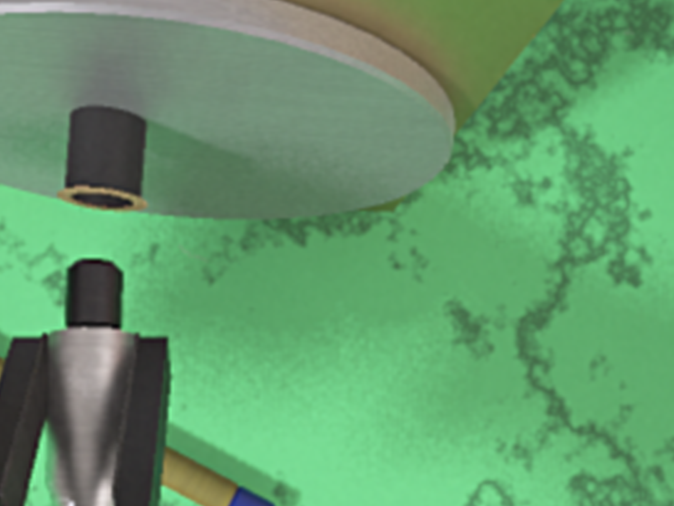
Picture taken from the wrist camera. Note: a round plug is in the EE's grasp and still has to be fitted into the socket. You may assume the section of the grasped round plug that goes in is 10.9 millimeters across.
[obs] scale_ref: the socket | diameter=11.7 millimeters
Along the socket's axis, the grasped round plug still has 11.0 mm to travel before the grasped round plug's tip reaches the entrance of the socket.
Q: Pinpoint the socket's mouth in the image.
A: (102, 200)
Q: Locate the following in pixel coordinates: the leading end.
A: (94, 262)
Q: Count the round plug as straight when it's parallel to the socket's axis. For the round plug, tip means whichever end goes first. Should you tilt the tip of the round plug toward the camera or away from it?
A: toward
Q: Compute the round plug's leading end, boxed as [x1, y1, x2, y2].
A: [74, 257, 115, 267]
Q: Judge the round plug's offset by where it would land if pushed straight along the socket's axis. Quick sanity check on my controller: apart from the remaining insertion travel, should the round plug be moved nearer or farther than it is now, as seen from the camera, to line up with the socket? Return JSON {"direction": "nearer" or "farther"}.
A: {"direction": "nearer"}
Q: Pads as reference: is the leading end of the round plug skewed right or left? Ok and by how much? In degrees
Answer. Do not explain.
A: 0.0°
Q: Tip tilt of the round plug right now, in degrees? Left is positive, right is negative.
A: +3.2°
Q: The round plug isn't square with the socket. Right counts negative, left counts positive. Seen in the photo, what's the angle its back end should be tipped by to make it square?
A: 3.2°
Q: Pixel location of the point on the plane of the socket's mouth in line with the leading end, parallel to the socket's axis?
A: (99, 206)
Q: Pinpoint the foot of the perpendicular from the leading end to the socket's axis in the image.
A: (98, 258)
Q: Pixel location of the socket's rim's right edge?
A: (134, 204)
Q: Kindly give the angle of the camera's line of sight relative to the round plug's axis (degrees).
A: 76.1
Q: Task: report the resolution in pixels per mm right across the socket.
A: 5.5
